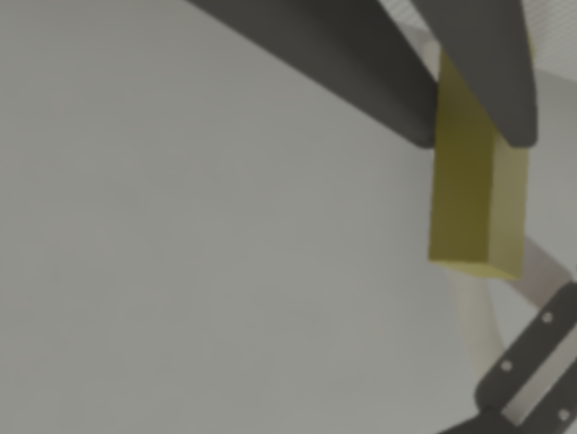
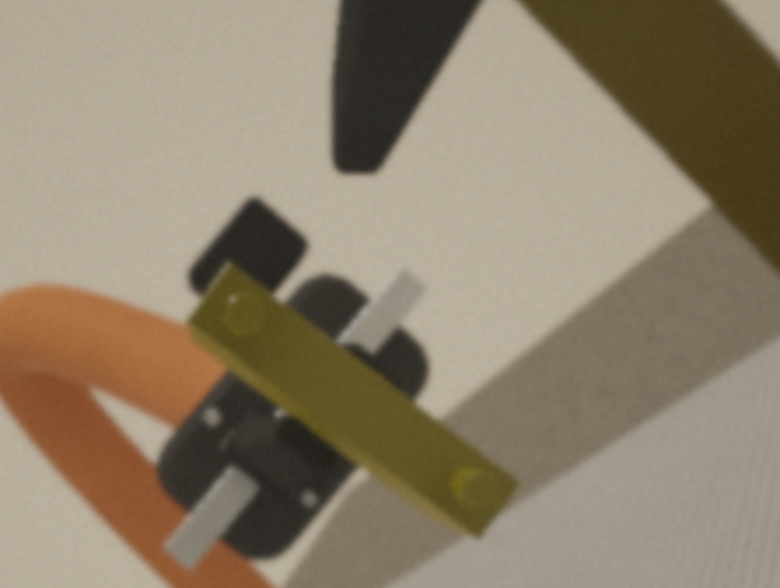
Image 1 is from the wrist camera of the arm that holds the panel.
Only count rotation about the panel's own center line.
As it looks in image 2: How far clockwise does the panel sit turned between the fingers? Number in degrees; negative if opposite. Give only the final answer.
-4
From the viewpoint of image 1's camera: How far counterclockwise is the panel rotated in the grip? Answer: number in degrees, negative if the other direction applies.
-4
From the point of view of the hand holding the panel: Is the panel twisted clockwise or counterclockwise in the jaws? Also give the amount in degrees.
4° clockwise
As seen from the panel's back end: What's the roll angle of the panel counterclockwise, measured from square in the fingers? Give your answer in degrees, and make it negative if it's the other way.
-4
